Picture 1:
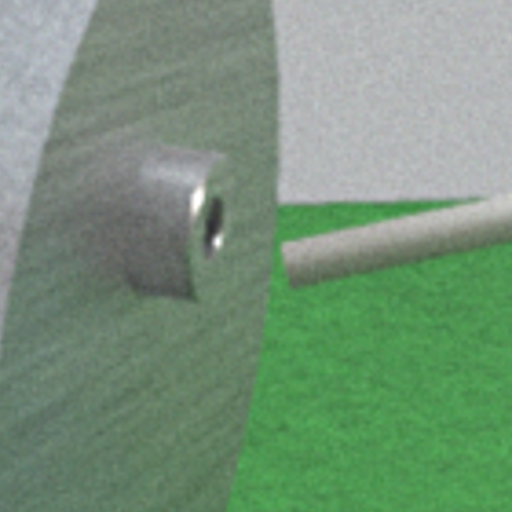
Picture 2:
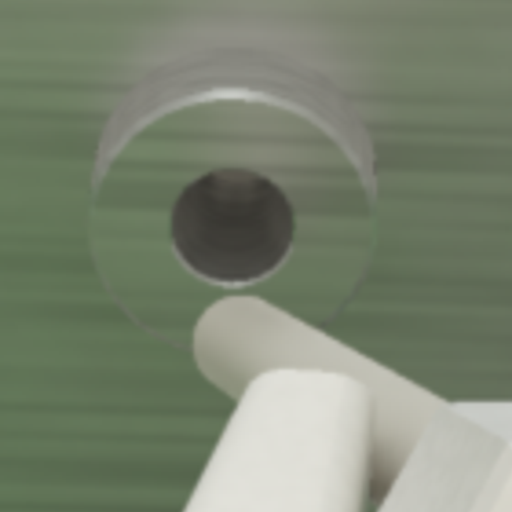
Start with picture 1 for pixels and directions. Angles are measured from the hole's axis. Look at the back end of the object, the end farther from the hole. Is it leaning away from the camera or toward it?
Away
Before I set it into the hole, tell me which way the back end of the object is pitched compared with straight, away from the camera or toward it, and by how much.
Away from the camera by 7°
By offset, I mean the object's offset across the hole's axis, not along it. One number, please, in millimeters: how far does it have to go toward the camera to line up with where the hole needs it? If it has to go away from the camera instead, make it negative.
+1.3 mm
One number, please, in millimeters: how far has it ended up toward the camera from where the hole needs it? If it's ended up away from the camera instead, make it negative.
-1.3 mm
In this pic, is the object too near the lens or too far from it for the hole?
Too far
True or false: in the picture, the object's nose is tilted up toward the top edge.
False
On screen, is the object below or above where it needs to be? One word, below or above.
below
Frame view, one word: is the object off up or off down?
down
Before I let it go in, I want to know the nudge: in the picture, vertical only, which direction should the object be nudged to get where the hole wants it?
Up
